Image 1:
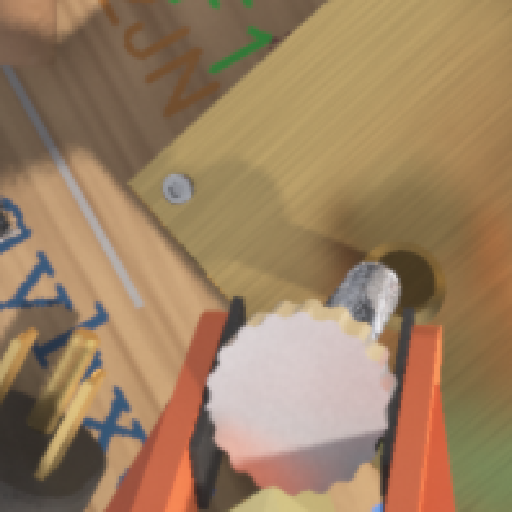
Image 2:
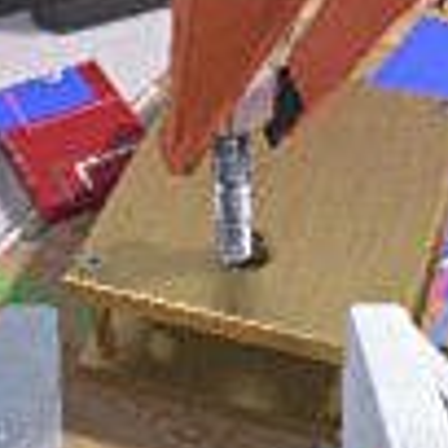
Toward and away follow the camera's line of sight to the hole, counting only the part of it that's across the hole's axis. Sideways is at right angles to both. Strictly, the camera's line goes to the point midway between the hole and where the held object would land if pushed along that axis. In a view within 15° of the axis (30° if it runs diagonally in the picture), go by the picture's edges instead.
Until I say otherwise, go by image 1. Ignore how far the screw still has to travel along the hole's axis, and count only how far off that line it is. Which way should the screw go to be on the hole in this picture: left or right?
right
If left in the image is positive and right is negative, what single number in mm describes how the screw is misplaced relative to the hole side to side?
+3 mm
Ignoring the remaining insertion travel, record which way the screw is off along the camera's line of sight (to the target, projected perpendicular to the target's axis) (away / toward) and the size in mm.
Away, 2 mm
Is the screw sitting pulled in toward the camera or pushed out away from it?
Pushed out away from the camera, 2 mm.
